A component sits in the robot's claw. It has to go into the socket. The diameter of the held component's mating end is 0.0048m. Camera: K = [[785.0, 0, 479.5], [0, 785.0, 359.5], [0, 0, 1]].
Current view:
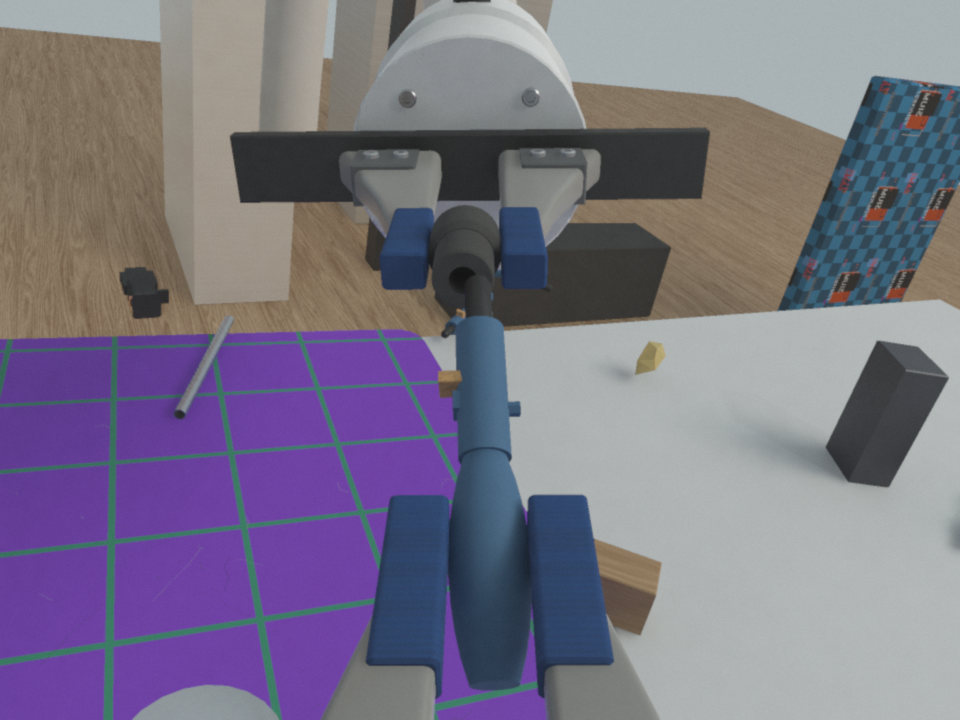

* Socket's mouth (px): (462, 280)
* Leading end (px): (477, 281)
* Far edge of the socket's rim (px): (462, 293)
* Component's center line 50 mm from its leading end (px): (488, 546)
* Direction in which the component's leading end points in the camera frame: [-0.04, -0.84, 0.54]
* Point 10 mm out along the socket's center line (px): (461, 302)
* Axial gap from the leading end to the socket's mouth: 2.7 mm
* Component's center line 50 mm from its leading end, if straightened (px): (474, 433)
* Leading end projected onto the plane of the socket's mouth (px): (477, 275)
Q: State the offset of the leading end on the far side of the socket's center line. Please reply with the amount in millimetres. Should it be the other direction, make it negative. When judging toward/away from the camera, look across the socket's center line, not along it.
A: -1.1
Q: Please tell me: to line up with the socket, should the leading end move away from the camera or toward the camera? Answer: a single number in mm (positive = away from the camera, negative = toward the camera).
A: 1.1
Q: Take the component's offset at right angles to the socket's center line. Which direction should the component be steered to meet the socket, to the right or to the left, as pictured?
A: It should be steered to the left.
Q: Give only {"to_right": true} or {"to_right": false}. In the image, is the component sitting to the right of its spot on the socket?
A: {"to_right": true}
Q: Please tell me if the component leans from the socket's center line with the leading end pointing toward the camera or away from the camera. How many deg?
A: Toward, 29 degrees
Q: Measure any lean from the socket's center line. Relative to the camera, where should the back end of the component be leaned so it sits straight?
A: Toward the camera
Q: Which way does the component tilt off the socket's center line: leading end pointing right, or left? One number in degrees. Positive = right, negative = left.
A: -3
